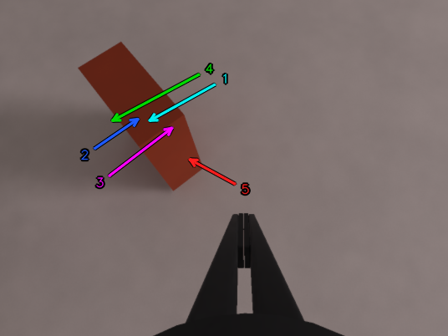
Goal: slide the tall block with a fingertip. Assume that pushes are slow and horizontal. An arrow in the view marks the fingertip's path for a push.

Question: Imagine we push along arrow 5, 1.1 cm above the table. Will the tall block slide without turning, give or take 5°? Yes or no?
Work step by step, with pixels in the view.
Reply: The push goes from [234, 183] to [190, 159].
In the view, it goes mostly left.
The center of mass is at [150, 126]. Projected to the push's height, it's at [162, 145].
The push's line passes through the center of mass.
Pushing left, through the center of mass, slides it with almost no turn.
Answer: Yes
